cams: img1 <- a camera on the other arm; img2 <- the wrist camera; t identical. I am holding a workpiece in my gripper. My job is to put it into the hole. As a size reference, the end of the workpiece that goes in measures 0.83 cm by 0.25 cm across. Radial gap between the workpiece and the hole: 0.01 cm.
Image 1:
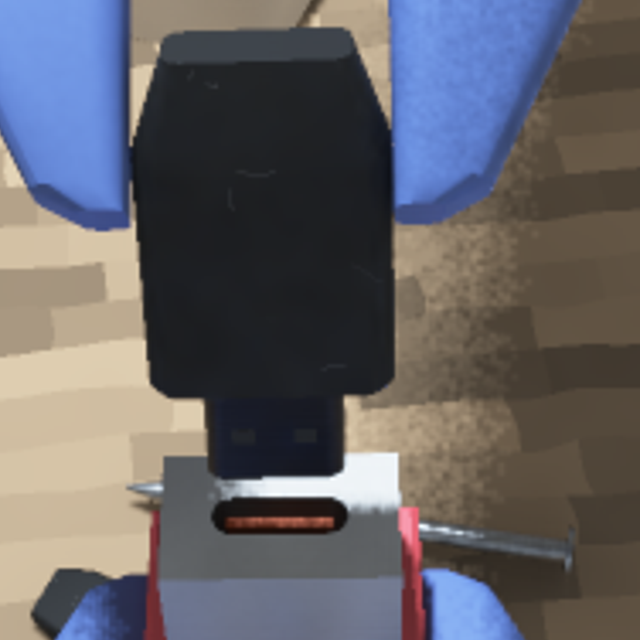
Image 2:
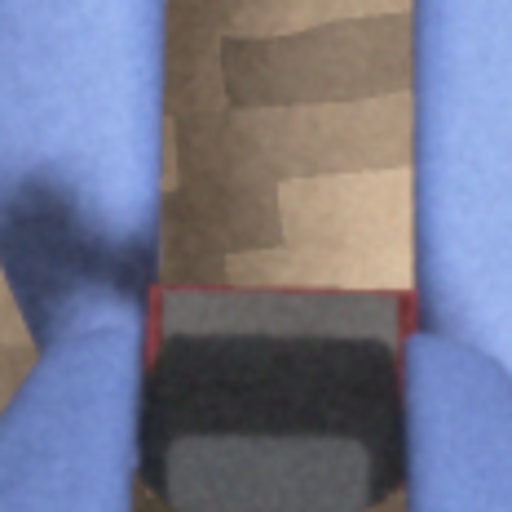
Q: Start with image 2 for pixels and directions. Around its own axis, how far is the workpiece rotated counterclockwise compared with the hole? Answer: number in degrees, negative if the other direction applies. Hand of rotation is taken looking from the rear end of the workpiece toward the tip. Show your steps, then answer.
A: Across its tip, its midline runs from [210, 353] to [344, 356]
Matched to the hole, that would run from [210, 353] to [344, 356]
So it's rolled about 0°
Answer: 0

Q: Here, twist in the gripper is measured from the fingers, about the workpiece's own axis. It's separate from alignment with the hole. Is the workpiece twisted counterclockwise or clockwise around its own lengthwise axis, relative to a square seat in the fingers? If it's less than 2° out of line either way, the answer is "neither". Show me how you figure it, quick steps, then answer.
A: Across its tip, its midline runs from [210, 353] to [344, 356]
Square in the fingers, that would run from [210, 353] to [344, 356]
So it's rolled about 0°
Answer: neither

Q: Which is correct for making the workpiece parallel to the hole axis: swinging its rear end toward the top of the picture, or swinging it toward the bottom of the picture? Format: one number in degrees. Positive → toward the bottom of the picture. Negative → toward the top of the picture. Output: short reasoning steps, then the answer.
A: Tip at [277, 354]
20 mm back along its center line: [271, 436]
If it were straight, that would be at [269, 313]
The difference has a component of 120.8 px toward the bottom of the picture
At about 18.93 px/mm, that's 120.8 / 18.93 = 6.4 mm
Its rear end leans asin(6.4 / 20) = 19° that way, so its tip points toward the top of the picture
Answer: -19
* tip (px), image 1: [277, 468]
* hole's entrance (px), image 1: [279, 515]
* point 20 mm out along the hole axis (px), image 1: [268, 315]
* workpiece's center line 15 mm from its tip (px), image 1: [266, 255]
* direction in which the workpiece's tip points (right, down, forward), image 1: [0.05, 0.86, 0.51]
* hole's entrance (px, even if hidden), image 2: [278, 365]
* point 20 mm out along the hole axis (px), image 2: [271, 327]
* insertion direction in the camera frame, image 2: [0.07, 0.30, 0.95]
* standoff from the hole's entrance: 5.3 mm
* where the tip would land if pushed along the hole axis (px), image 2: [278, 364]
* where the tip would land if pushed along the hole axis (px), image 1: [279, 516]

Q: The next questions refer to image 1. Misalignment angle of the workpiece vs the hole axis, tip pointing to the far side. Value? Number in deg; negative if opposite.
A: -19
